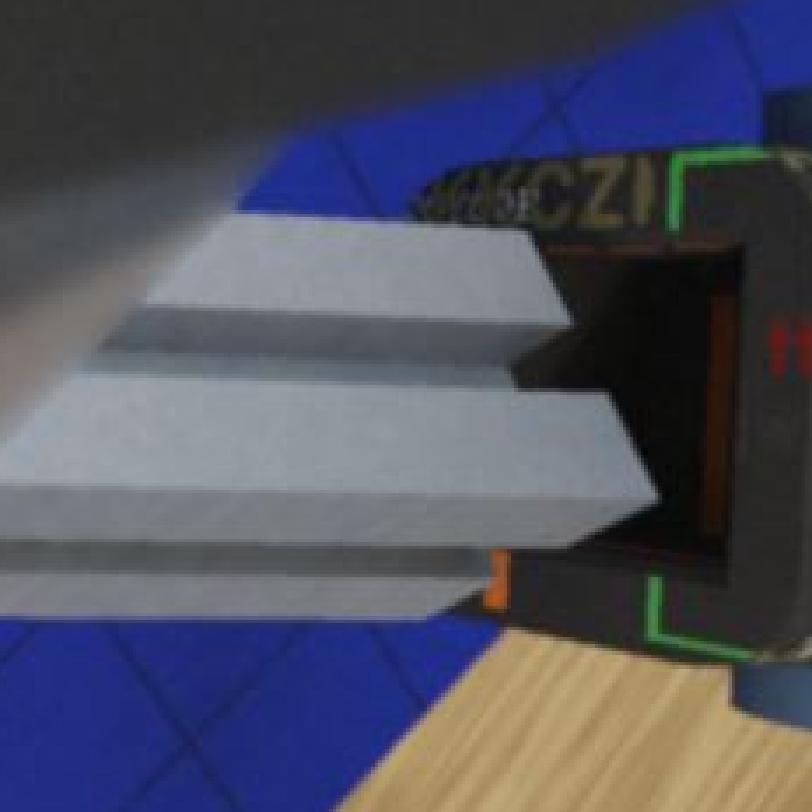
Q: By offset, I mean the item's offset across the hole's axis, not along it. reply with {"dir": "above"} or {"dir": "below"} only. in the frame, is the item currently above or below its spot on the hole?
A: {"dir": "below"}

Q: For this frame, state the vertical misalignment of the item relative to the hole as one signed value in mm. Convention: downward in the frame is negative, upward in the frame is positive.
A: -2.4 mm

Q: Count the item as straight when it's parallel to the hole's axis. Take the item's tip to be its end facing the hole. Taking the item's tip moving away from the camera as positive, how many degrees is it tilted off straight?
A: -1.8°

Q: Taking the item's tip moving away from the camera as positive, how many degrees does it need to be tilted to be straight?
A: 1.8°

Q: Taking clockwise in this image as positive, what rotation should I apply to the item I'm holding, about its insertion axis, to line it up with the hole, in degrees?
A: +32.0°
